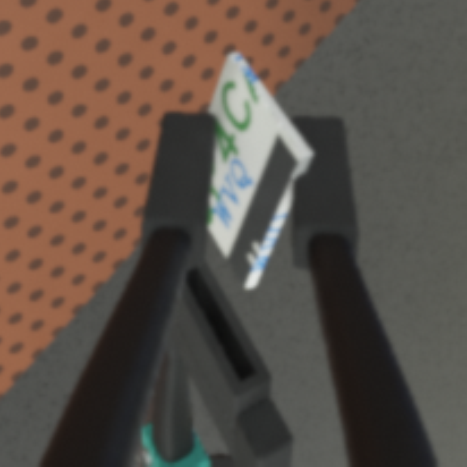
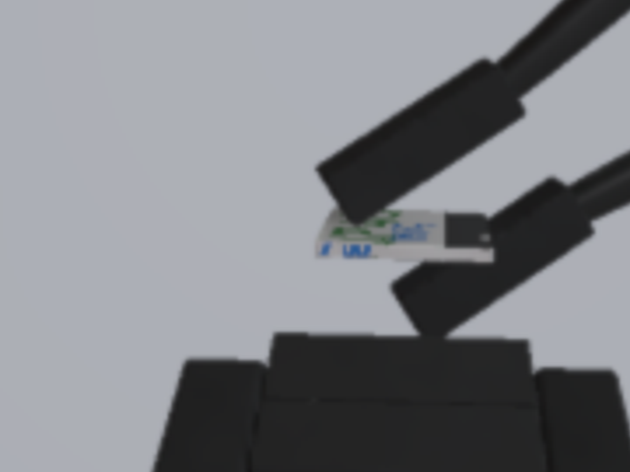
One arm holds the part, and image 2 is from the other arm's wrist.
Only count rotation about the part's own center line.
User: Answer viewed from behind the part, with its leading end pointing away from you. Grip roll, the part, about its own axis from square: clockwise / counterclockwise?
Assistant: Counterclockwise
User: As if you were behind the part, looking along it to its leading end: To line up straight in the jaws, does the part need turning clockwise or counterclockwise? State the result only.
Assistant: Clockwise
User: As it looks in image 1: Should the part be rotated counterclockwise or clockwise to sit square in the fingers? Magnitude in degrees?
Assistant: 32° clockwise
